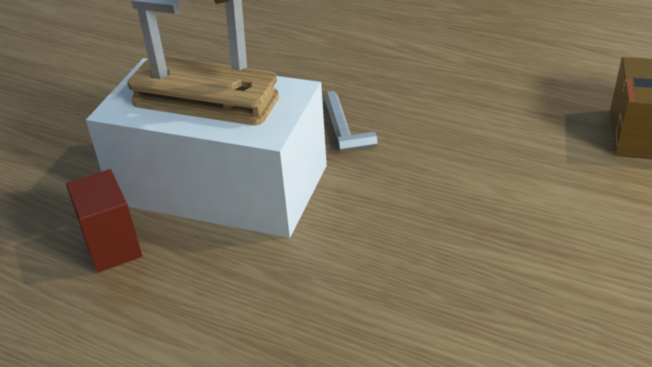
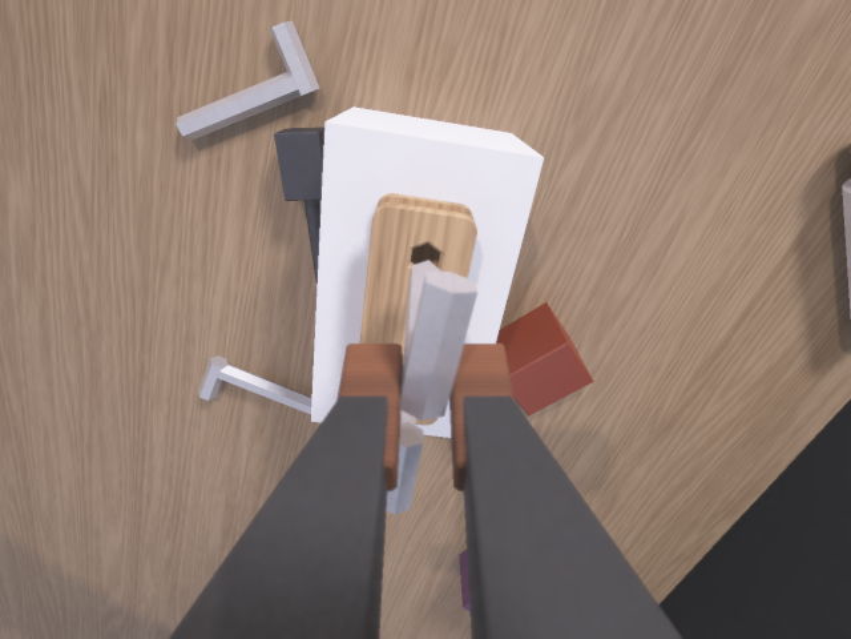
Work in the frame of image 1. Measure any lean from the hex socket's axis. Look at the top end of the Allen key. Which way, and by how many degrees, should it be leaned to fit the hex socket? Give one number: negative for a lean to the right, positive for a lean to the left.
+3°
